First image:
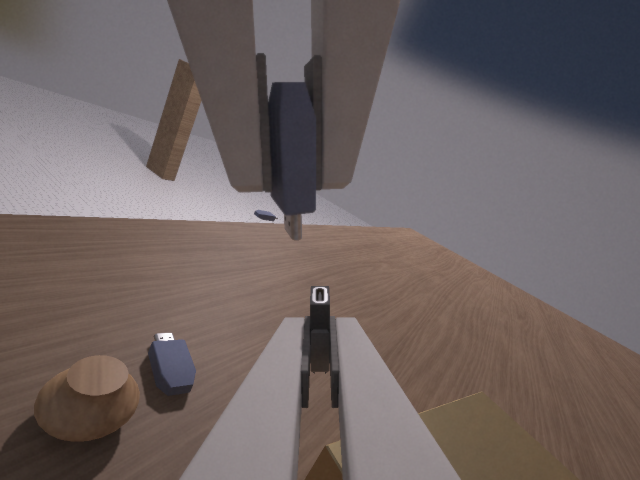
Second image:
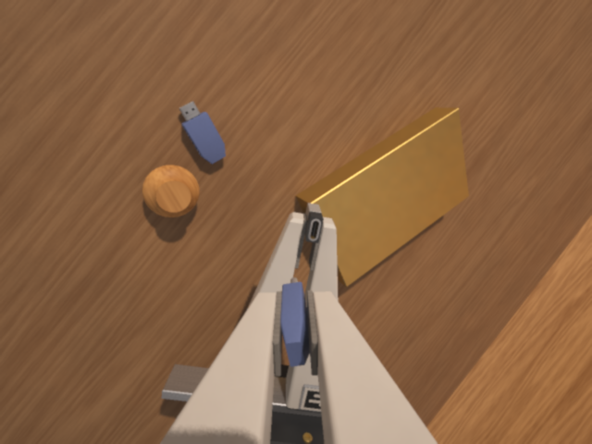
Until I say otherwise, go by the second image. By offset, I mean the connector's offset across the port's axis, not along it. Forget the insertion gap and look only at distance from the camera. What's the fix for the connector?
Move it toward the camera.
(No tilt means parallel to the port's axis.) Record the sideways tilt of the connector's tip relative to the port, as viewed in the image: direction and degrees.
Right, 2°
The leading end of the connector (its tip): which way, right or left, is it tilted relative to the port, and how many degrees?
Right, 2°
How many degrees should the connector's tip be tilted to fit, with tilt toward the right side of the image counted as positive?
-2°
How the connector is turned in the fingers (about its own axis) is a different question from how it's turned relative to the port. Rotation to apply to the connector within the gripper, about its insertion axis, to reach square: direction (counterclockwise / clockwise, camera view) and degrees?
clockwise, 9°
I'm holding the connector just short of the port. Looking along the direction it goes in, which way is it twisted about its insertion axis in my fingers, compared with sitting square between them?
Counterclockwise
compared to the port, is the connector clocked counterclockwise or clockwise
counterclockwise
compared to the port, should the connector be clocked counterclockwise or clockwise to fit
clockwise
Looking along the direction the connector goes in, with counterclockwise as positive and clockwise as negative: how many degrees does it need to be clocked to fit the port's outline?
-20°
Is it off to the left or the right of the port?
left
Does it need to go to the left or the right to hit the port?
right
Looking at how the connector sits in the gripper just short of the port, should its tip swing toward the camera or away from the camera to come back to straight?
Its tip should swing 6° away from the camera.
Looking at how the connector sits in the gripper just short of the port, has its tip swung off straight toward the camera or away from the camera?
Its tip has swung 6° toward the camera.
